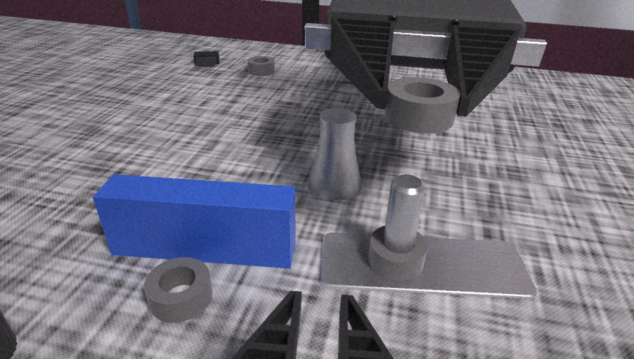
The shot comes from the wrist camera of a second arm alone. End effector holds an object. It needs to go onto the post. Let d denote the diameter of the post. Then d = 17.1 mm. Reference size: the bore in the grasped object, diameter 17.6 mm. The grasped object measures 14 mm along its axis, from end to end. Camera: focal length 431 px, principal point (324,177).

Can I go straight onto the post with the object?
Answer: Yes. It's lined up and straight, so guide it straight on.

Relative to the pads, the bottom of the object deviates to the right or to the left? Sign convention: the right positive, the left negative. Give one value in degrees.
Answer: 0.0
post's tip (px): (408,181)
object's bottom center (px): (419,117)
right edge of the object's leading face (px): (454,122)
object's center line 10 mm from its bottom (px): (422,97)
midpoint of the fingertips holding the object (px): (422,103)
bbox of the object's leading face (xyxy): [384, 104, 454, 133]
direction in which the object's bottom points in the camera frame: [-0.03, 0.84, 0.55]
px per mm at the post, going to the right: 2.0

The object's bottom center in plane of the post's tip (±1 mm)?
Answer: no
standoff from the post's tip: 34.9 mm
